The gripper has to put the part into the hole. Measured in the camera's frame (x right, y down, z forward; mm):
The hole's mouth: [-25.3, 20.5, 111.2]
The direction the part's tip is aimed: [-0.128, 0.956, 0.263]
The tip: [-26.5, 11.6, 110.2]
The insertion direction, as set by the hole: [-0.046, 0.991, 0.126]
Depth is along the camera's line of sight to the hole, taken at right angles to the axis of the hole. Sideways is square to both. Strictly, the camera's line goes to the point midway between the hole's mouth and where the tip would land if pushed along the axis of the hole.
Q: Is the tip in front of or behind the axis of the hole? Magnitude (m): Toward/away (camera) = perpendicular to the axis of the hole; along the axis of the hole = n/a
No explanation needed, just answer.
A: Behind, 0.0005 m
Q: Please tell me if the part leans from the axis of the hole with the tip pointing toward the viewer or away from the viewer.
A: Away
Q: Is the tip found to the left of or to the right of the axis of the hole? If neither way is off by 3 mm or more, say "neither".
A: neither
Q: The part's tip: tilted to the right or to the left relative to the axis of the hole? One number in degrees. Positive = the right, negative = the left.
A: -3
